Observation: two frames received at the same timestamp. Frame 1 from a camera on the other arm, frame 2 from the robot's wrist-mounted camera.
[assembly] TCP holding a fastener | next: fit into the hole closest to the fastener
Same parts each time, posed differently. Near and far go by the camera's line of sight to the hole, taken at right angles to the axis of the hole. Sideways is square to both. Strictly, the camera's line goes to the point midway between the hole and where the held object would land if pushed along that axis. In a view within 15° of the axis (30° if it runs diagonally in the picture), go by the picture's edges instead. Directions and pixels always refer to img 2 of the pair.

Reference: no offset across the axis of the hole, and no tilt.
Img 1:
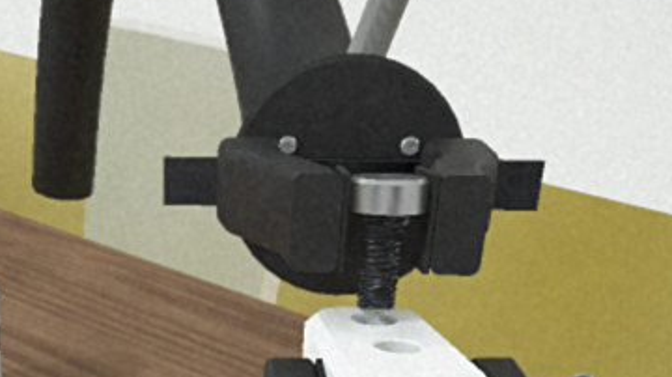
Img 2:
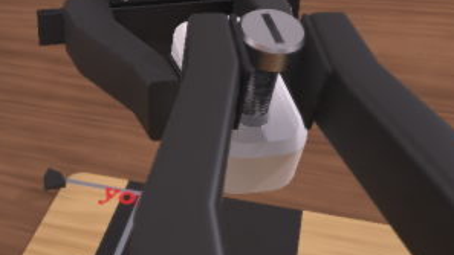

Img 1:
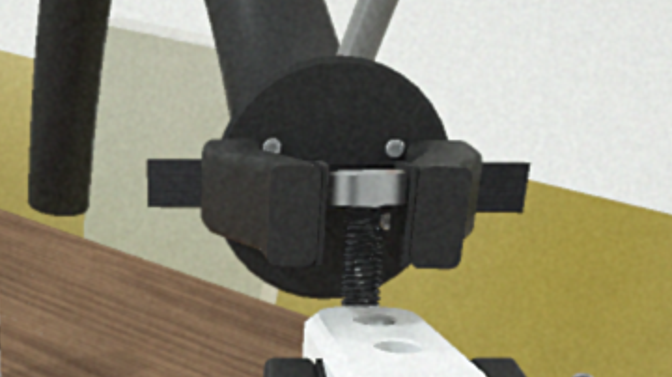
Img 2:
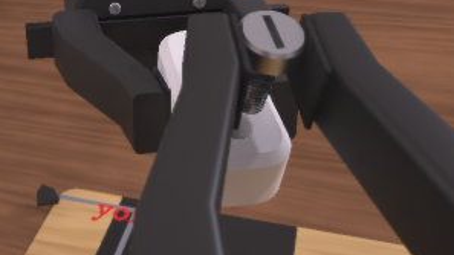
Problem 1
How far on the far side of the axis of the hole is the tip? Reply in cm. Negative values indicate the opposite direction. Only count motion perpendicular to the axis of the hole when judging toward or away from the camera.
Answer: 0.50
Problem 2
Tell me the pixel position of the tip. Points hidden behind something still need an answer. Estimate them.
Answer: [248, 102]

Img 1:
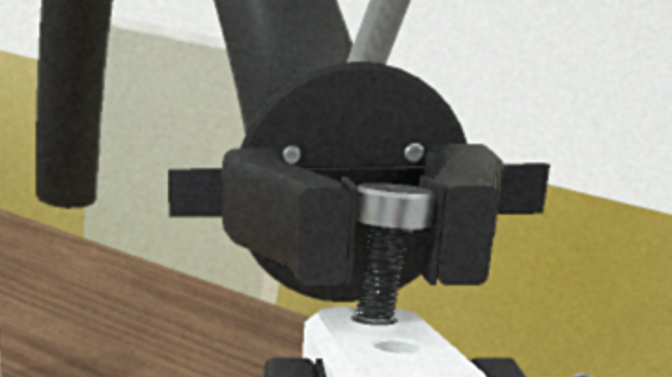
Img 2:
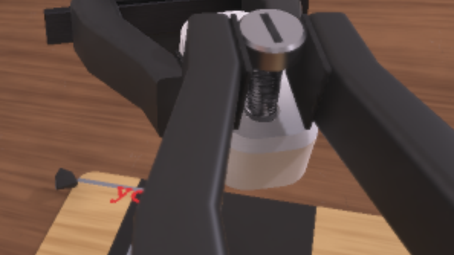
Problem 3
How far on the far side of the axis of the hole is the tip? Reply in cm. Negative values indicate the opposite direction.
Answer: 0.01
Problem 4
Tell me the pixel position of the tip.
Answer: [260, 106]

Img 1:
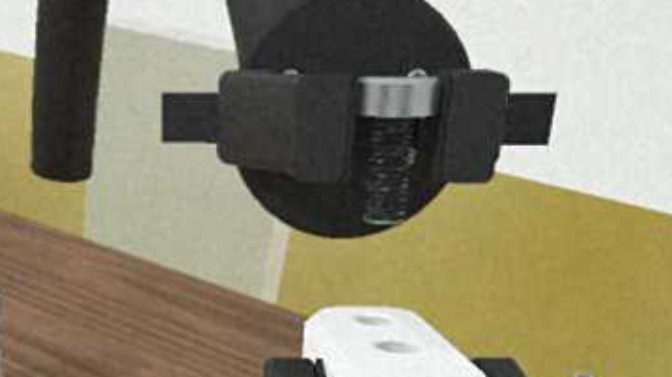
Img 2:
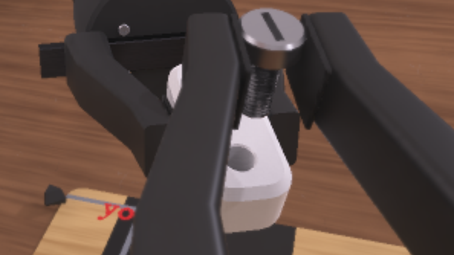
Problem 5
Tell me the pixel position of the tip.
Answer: [253, 108]

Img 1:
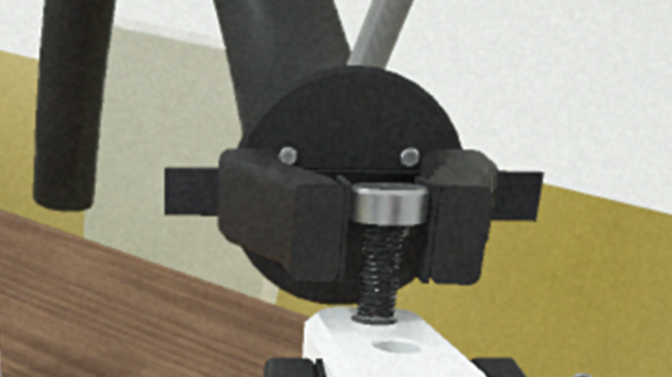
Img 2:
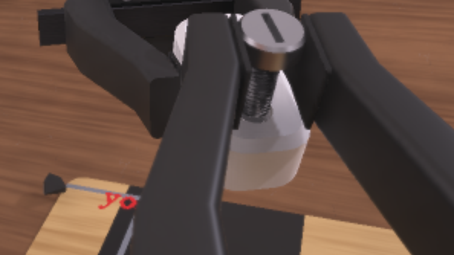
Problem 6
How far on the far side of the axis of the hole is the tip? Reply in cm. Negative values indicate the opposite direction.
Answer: -0.01
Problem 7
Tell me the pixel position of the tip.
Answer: [253, 106]
